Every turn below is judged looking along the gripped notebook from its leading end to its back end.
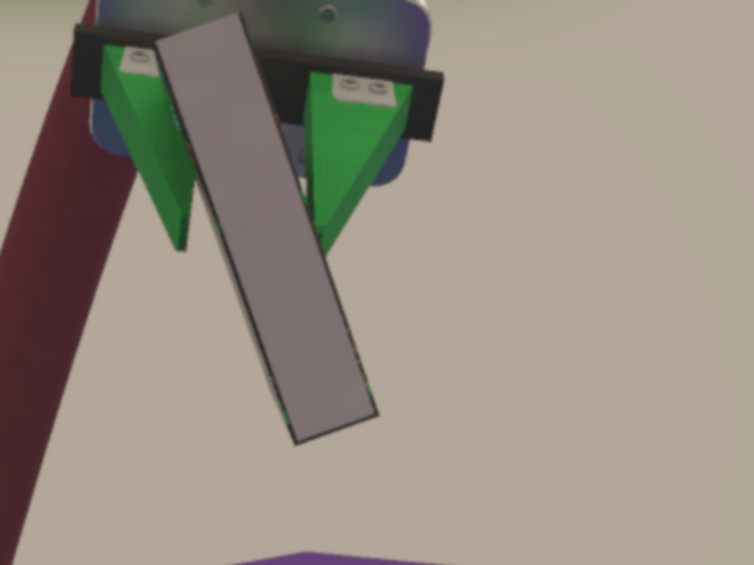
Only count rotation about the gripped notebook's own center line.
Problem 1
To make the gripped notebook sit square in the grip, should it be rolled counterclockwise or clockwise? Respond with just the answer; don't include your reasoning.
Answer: Clockwise
